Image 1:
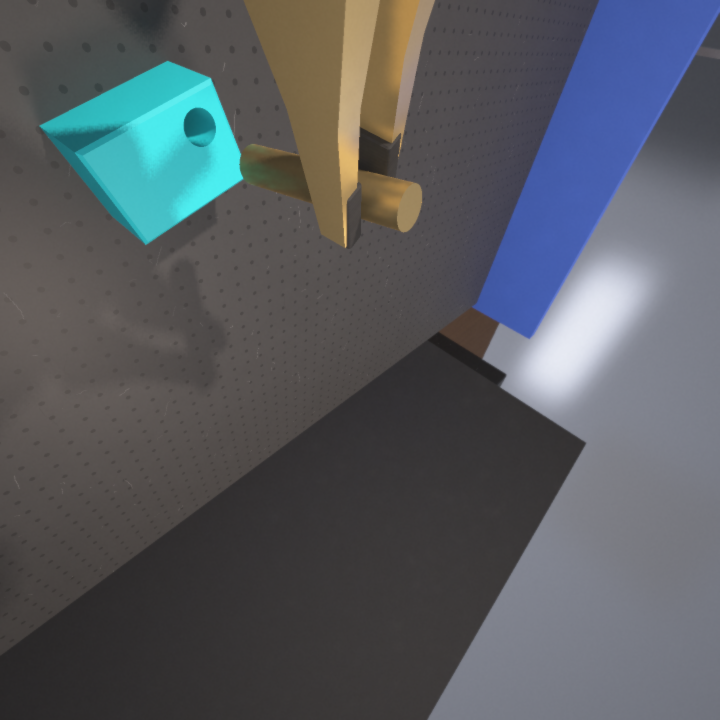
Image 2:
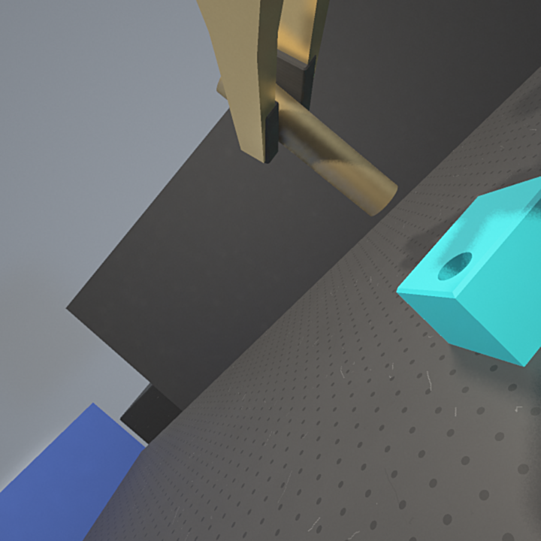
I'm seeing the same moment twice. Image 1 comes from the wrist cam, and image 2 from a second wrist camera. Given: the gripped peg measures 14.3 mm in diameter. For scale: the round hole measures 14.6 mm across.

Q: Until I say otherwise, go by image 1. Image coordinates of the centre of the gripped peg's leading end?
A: (254,165)
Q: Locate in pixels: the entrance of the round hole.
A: (200,127)
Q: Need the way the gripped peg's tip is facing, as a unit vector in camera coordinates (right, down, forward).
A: [-0.80, -0.41, 0.44]
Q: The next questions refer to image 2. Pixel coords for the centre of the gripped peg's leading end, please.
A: (383,200)
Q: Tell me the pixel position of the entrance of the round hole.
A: (454,266)
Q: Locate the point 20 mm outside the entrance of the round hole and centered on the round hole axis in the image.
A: (416,228)
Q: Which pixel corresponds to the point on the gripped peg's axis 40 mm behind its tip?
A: (299,131)
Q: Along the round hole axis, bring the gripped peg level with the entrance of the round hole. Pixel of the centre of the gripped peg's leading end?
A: (448,265)
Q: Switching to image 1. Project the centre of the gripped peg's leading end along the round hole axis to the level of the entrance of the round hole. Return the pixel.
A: (204,138)
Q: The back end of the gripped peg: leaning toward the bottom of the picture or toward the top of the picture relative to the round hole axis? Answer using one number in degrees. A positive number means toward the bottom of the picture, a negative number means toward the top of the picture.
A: -8.1
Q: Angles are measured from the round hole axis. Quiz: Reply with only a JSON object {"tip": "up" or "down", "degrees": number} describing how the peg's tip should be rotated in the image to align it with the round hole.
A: {"tip": "up", "degrees": 8.1}
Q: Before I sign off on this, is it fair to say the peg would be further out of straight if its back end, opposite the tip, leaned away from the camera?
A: Yes
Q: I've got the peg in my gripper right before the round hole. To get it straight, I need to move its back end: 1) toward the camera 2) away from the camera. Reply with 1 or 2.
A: 1
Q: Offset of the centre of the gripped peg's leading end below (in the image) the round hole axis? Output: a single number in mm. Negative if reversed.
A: 3.1
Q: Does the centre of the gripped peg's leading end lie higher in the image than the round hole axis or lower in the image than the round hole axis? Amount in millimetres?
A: lower, 3.1 mm
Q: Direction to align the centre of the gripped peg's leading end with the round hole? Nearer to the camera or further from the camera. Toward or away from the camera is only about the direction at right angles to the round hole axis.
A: nearer
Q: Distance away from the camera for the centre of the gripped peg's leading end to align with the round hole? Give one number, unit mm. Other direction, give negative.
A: -3.0
